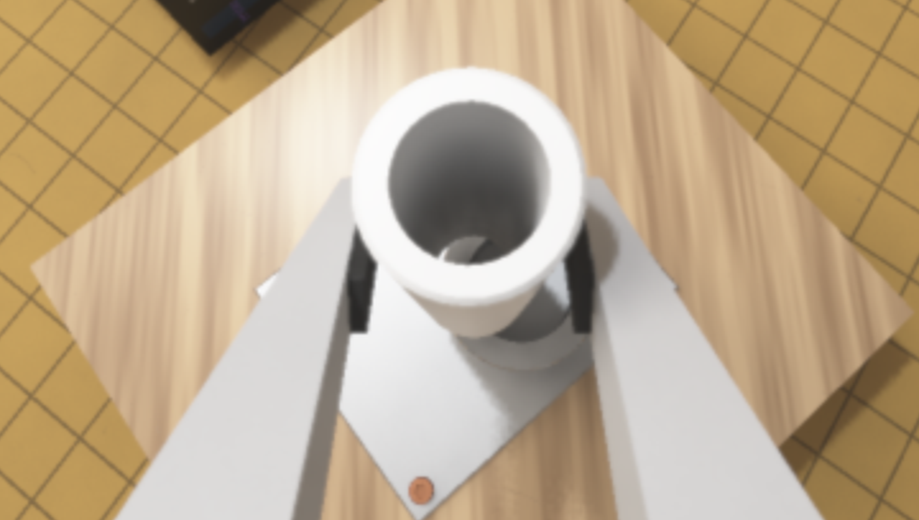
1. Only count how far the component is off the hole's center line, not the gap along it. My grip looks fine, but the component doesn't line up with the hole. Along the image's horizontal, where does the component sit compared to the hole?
To the left of it.
